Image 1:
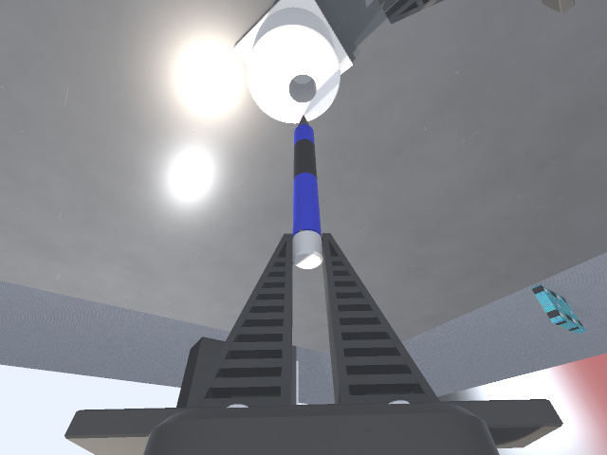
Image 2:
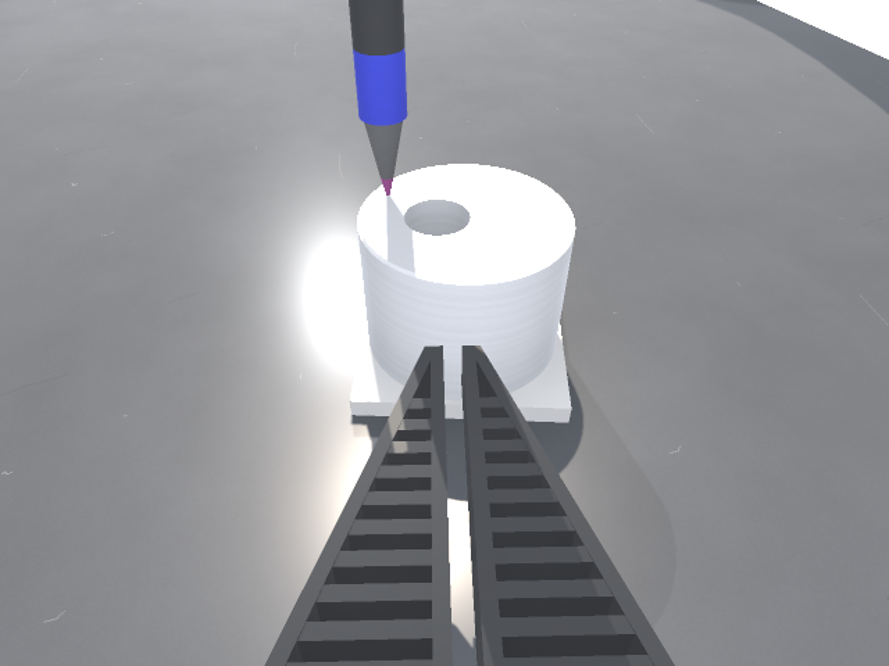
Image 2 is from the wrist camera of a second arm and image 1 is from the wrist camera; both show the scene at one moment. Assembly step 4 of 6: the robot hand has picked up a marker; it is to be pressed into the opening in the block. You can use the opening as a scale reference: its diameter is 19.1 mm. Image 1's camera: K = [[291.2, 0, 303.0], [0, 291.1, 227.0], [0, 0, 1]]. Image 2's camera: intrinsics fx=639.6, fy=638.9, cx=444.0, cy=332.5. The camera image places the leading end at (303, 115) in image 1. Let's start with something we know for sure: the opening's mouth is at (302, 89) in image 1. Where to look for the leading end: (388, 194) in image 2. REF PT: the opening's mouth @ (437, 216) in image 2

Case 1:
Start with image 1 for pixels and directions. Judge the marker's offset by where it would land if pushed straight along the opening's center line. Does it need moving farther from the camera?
No.

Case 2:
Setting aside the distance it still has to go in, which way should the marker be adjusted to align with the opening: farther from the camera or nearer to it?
Nearer
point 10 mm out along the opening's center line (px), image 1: (302, 95)
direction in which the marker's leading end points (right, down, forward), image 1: [-0.01, -0.74, 0.67]
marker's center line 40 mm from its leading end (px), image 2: (379, 57)
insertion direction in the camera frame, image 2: [-0.01, 0.73, 0.68]
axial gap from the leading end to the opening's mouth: 0.1 mm
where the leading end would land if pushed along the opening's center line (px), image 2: (388, 195)
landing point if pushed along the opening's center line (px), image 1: (303, 115)
